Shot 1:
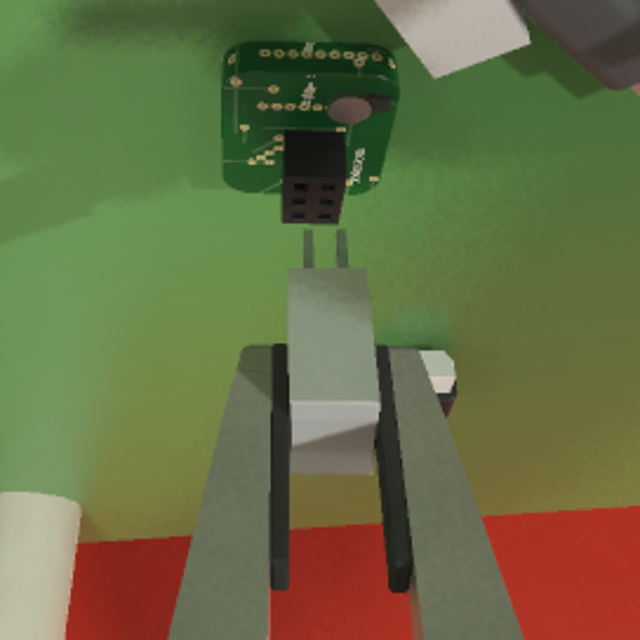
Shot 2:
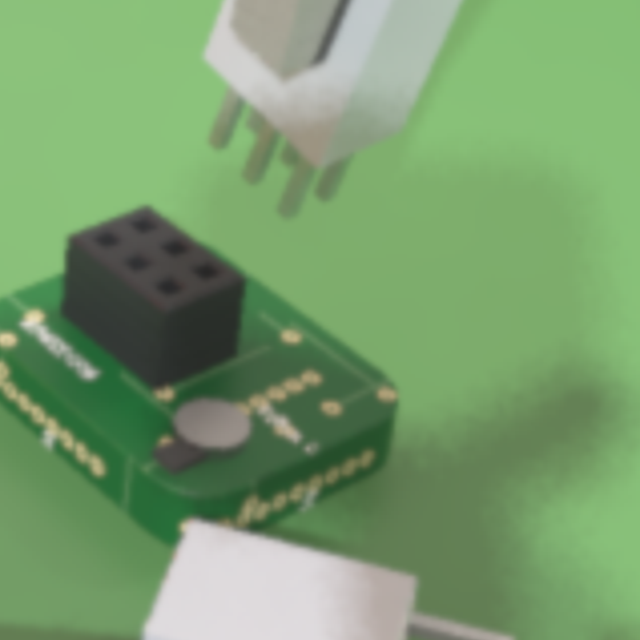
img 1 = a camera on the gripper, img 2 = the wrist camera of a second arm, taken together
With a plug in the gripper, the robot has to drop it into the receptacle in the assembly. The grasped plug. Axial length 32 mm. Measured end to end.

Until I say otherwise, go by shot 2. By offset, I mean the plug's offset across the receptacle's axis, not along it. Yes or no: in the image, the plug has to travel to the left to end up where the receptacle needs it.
Yes
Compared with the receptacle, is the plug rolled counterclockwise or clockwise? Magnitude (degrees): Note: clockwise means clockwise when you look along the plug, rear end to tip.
counterclockwise, 3°
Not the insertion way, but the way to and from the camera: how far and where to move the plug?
10.7 mm farther from the camera
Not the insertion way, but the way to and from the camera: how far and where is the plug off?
10.7 mm too close to the camera
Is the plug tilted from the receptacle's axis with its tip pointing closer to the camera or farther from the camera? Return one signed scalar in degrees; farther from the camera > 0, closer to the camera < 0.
10
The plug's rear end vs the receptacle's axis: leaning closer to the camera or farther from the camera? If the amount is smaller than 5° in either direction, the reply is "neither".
closer
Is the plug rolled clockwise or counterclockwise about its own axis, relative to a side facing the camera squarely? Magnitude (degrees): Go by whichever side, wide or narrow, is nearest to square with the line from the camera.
clockwise, 32°
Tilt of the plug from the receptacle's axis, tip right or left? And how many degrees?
left, 11°
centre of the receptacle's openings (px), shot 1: (312, 203)
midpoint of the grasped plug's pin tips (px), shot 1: (323, 255)
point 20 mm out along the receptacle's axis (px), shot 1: (315, 303)
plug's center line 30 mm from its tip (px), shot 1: (332, 428)
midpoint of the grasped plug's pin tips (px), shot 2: (270, 169)
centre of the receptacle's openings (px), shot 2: (156, 253)
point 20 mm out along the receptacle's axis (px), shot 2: (173, 89)
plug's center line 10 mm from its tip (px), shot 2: (301, 95)
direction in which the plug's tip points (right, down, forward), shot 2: [-0.24, 0.70, 0.68]
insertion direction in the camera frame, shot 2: [-0.07, 0.84, 0.54]
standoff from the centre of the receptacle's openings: 18.7 mm
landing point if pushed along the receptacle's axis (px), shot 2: (249, 325)
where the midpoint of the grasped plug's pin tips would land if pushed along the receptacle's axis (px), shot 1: (320, 157)
